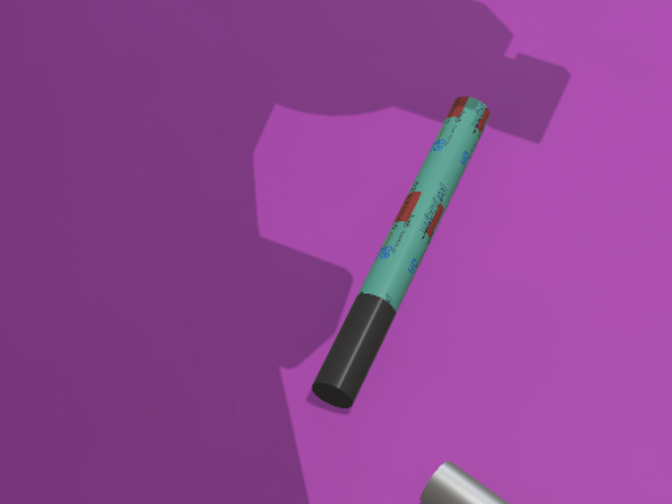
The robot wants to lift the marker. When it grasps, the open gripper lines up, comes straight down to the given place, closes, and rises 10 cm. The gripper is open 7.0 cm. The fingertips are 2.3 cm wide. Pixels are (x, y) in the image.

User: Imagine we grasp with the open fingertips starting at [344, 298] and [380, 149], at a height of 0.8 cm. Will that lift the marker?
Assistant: No
